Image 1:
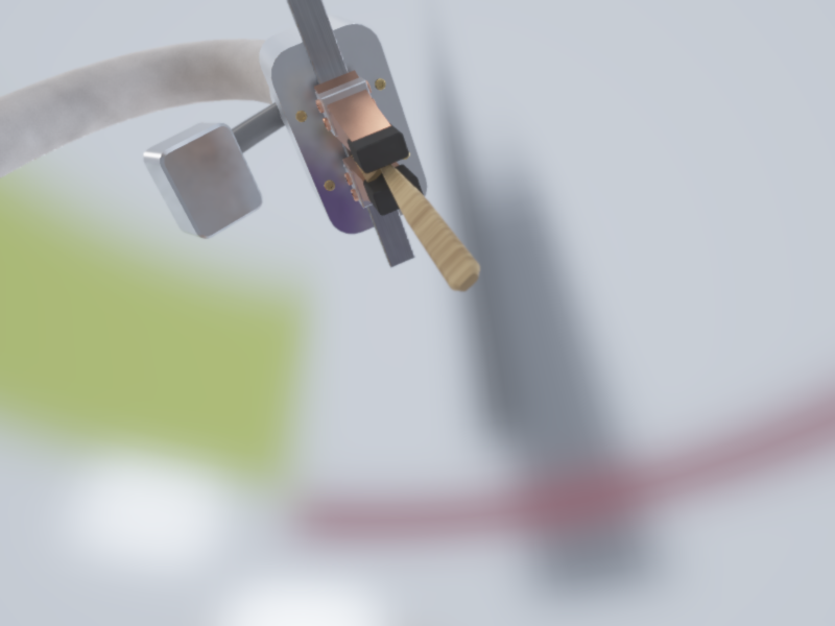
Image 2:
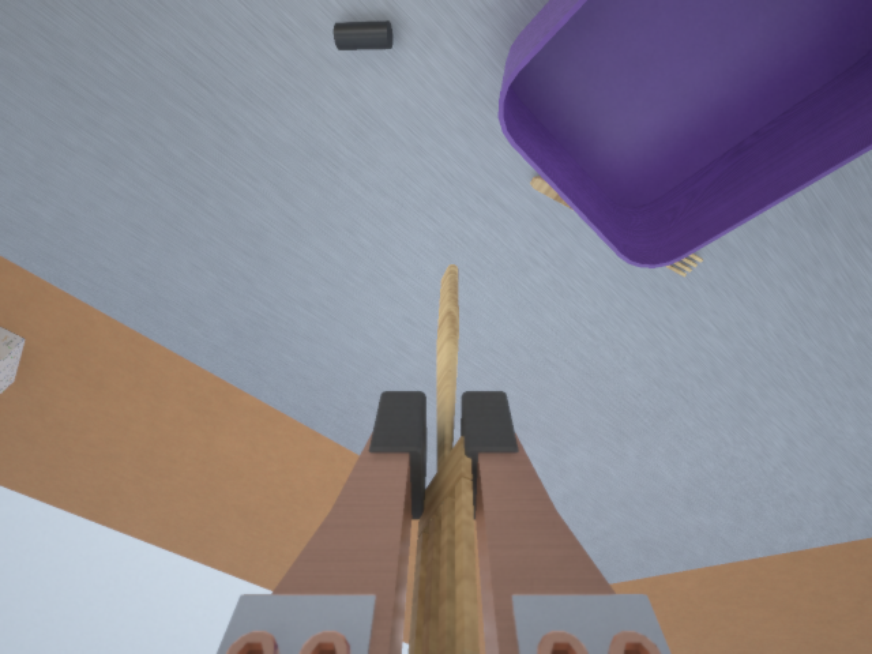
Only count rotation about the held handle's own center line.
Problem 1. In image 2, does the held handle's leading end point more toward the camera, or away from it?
away

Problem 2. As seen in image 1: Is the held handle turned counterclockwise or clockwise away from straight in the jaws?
counterclockwise
